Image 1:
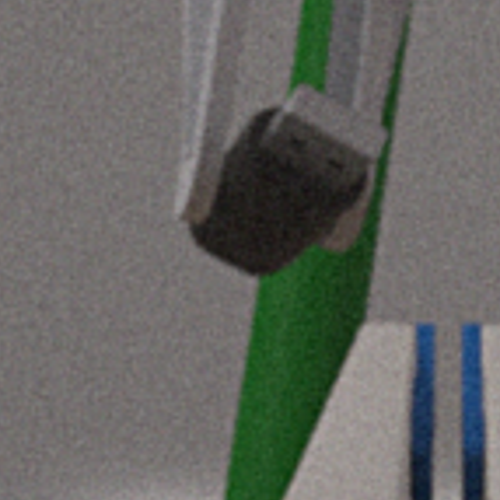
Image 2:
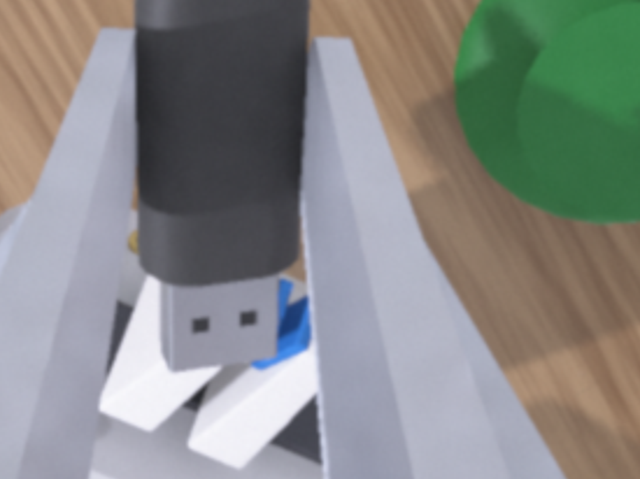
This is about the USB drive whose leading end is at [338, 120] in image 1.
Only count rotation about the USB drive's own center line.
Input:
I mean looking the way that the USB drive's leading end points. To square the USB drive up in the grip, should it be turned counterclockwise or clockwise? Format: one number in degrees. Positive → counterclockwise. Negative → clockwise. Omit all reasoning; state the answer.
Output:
-18
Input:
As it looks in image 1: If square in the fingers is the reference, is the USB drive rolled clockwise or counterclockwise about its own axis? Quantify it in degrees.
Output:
18° clockwise
